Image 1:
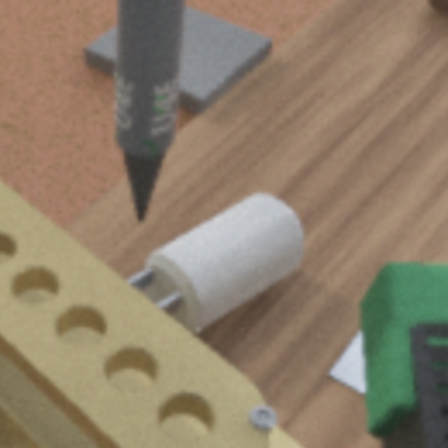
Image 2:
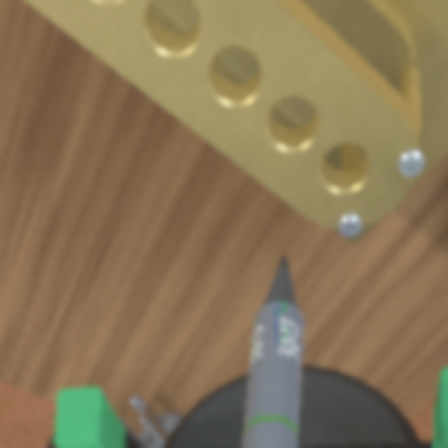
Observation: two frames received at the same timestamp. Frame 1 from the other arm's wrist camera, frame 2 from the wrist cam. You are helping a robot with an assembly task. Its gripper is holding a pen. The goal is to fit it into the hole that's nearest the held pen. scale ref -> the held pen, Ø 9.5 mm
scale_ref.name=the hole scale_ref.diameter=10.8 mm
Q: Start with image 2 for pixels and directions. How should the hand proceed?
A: It's lined up and straight, so guide it straight in.
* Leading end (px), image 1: (140, 220)
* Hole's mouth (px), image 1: (131, 368)
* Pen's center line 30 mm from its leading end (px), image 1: (147, 72)
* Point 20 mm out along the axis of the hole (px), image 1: (134, 305)
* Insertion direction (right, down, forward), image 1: [0.03, 0.66, 0.75]
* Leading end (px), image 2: (284, 257)
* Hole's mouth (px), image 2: (292, 124)
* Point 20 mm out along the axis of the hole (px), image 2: (288, 184)
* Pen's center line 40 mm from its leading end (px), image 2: (272, 411)
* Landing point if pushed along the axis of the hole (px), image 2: (293, 124)
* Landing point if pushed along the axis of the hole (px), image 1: (132, 369)
